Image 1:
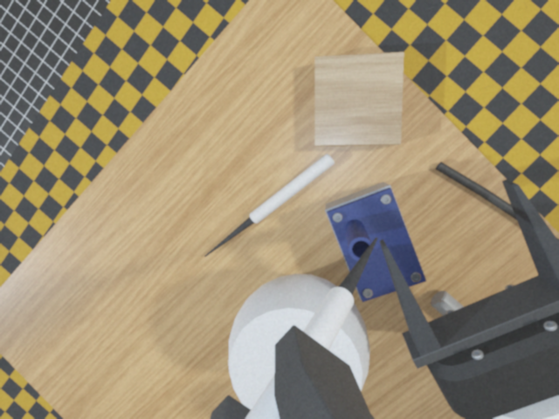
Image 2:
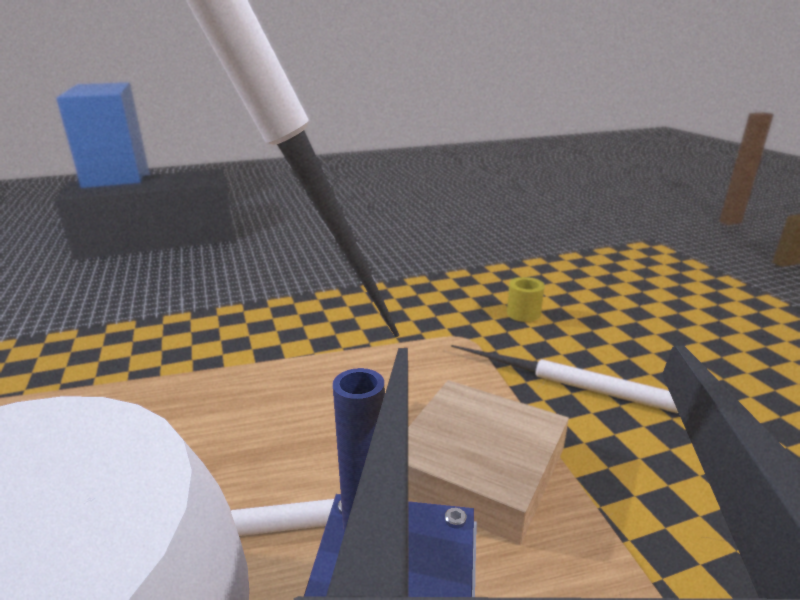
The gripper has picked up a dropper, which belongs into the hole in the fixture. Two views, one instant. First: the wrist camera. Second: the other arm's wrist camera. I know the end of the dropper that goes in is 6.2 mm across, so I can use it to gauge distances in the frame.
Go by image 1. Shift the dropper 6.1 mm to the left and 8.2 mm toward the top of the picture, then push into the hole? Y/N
No. That move goes the wrong way. Swing the dropper's rear end 20° to the right and 13° toward the top of the picture, pivoting on its tip. Shift the dropper 6.1 mm to the left and 8.2 mm toward the bottom of the picture. Then guide it straight in.
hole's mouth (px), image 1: [361, 249]
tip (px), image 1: [376, 238]
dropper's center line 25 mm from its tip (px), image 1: [361, 263]
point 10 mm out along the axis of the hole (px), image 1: [362, 254]
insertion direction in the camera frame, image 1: [0.14, -0.14, 0.98]
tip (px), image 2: [397, 335]
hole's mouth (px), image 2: [358, 382]
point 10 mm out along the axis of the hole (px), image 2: [356, 347]
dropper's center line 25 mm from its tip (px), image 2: [349, 247]
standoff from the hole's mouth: 10.7 mm
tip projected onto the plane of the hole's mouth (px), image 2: [397, 373]
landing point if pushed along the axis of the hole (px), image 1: [374, 233]
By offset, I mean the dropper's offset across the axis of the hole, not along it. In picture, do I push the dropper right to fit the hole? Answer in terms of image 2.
No
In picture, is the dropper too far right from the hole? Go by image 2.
Yes
